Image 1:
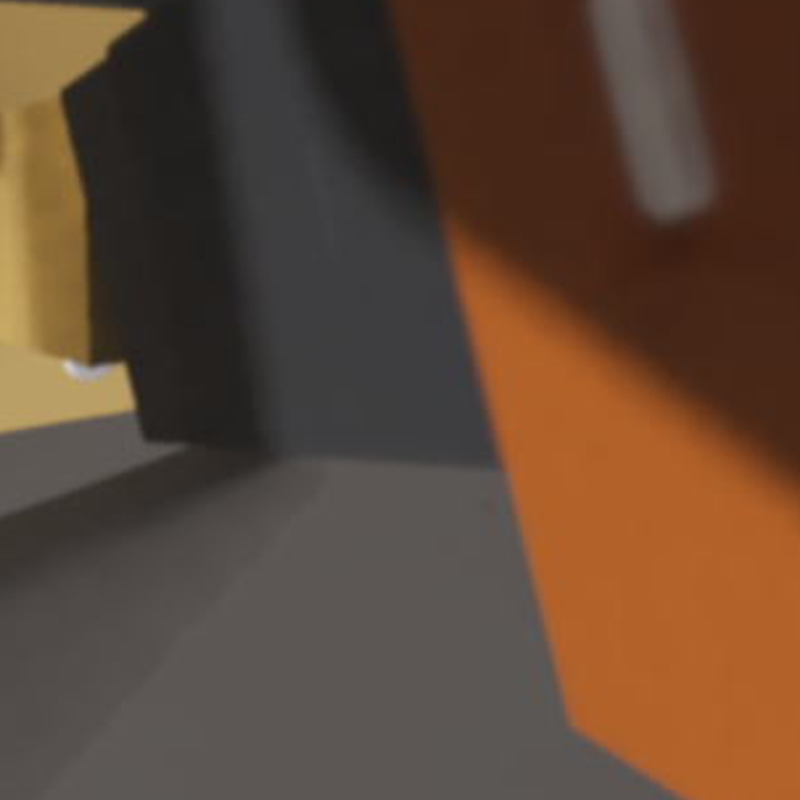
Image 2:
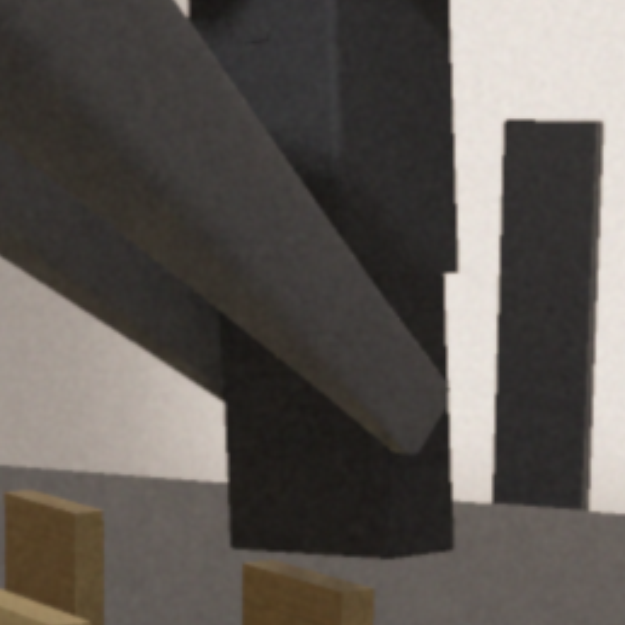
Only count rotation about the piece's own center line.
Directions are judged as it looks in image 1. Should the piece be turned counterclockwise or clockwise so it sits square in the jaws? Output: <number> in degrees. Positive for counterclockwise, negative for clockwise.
-9
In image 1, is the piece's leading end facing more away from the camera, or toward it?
away
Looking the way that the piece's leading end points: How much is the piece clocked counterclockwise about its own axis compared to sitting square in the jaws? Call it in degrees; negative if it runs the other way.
+9
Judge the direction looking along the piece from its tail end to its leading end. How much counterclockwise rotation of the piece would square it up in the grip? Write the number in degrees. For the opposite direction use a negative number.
-9
